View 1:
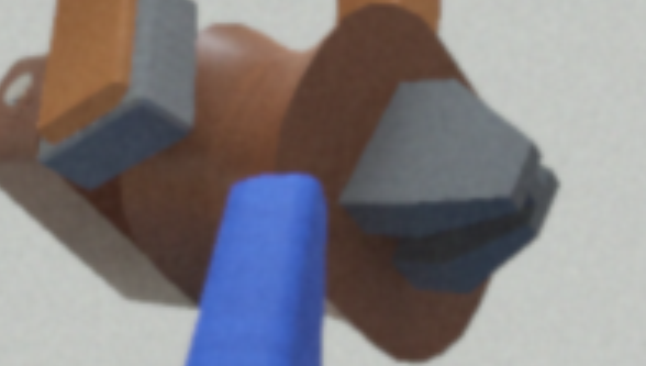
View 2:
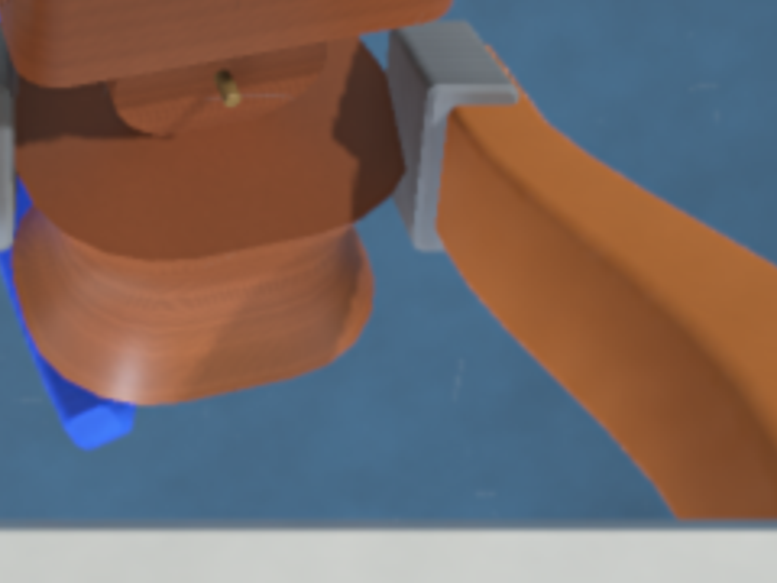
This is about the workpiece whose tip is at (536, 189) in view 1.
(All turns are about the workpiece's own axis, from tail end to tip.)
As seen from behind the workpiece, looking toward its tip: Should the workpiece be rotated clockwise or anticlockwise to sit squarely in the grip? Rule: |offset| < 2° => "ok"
Clockwise
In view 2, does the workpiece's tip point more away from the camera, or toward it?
Away
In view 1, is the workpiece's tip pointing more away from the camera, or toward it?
Toward
